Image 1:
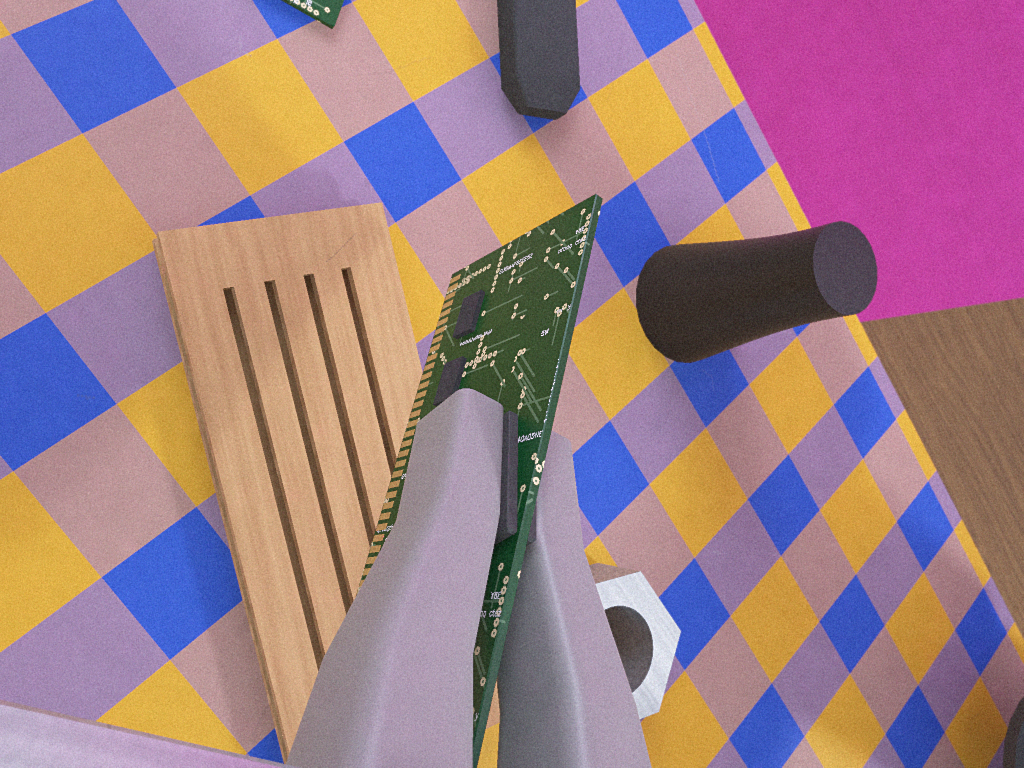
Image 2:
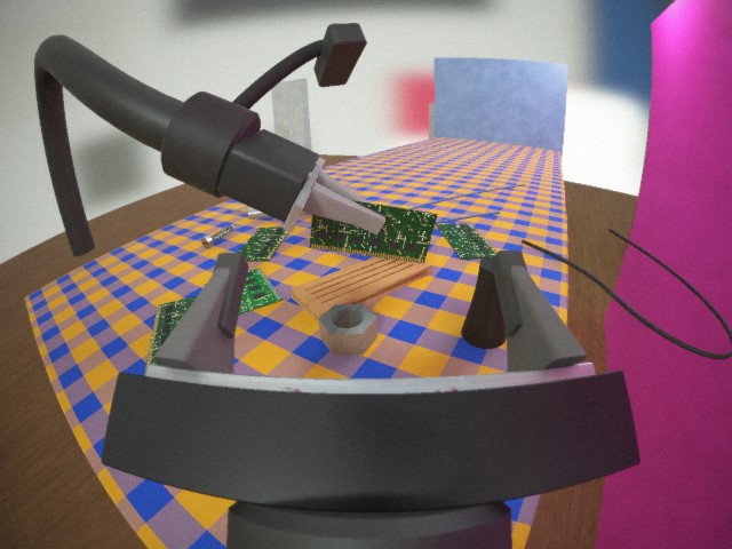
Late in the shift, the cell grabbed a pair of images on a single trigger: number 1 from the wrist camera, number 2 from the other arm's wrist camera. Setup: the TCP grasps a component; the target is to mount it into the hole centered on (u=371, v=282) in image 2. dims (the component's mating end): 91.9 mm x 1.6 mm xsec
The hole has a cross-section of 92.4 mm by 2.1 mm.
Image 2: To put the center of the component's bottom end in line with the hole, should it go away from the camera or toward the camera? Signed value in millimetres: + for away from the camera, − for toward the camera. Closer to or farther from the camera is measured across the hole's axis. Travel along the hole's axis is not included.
-9
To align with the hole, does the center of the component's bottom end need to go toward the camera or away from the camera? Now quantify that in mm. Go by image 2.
9 mm toward
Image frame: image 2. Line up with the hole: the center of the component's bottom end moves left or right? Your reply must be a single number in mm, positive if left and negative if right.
-2
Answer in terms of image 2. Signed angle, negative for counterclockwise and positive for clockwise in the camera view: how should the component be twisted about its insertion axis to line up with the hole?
-37°
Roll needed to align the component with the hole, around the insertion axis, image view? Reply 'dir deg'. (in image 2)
ccw 37
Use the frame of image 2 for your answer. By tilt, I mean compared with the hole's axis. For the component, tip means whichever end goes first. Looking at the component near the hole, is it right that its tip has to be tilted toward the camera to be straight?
Yes
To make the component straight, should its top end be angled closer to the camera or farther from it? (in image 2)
It should be angled farther from the camera.
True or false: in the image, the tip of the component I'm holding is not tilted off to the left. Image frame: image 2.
False
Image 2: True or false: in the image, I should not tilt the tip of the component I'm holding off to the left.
True
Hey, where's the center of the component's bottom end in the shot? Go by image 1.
(391, 487)
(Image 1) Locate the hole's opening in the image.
(398, 487)
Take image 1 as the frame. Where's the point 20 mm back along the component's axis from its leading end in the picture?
(452, 473)
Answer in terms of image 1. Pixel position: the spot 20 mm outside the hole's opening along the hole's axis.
(439, 492)
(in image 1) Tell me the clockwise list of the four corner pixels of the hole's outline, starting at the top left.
(342, 277), (352, 275), (453, 691), (444, 695)
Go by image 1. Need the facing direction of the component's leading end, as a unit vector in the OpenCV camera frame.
[-0.60, 0.21, 0.77]
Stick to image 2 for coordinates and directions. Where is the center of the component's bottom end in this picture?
(367, 255)
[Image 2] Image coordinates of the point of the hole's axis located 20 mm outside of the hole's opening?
(370, 259)
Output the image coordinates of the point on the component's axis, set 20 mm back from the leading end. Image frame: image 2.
(371, 232)
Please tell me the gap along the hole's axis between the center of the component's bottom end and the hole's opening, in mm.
19
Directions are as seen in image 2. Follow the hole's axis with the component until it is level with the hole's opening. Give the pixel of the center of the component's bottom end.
(368, 276)
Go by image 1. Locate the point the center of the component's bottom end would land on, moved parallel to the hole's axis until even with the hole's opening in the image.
(356, 483)
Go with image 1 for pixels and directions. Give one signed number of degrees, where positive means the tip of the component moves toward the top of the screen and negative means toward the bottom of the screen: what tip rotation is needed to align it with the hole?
10
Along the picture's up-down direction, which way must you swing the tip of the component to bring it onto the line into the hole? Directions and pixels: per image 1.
Upward
